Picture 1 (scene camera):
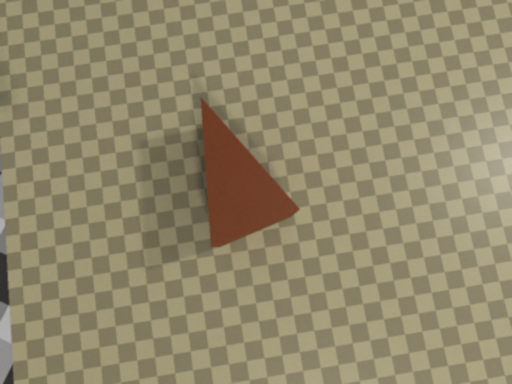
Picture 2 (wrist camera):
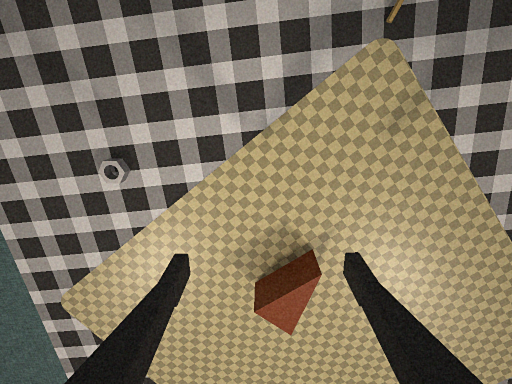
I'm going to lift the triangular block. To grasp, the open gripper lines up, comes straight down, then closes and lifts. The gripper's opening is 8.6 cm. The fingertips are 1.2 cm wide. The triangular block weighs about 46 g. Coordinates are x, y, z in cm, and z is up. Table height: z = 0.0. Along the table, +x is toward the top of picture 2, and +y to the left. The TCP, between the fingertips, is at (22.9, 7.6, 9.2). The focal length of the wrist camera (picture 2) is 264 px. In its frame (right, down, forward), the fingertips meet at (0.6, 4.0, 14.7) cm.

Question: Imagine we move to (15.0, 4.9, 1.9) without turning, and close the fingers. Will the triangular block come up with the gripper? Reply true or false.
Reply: true
